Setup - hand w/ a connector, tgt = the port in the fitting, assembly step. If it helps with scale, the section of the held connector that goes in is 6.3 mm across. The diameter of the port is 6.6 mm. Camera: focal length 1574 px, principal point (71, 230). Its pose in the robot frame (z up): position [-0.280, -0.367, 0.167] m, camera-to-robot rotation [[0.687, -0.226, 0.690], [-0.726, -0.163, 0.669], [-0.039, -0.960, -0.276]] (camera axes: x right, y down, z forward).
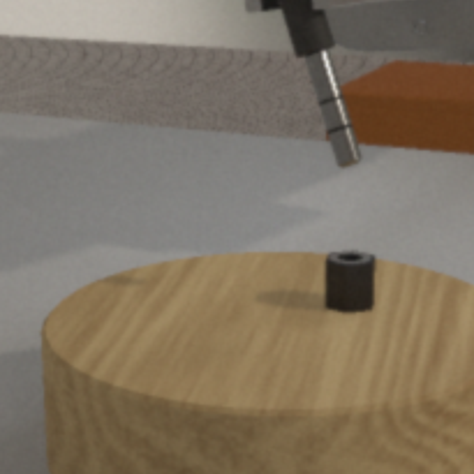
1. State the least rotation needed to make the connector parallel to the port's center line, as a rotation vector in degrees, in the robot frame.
[24, -4, 0]
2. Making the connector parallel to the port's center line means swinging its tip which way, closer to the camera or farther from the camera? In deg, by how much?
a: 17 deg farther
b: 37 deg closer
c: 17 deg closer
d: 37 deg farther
a
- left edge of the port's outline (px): (337, 257)
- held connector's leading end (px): (350, 165)
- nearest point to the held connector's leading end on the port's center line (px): (351, 165)
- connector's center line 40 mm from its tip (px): (304, 13)
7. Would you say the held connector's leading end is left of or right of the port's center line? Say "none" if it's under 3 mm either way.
none
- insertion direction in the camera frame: [0.04, 0.96, 0.28]
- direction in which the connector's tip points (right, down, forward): [0.28, 0.96, -0.06]
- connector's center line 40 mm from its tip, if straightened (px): (352, 5)
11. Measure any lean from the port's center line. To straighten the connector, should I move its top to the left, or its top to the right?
Top to the right
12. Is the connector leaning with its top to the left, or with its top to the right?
Top to the left
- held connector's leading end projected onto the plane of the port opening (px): (349, 257)
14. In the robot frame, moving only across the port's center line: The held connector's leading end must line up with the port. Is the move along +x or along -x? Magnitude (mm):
0.0 mm
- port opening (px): (350, 257)
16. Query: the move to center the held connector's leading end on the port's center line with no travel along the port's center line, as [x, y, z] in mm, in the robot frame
[0.0, -0.1, 0.0]
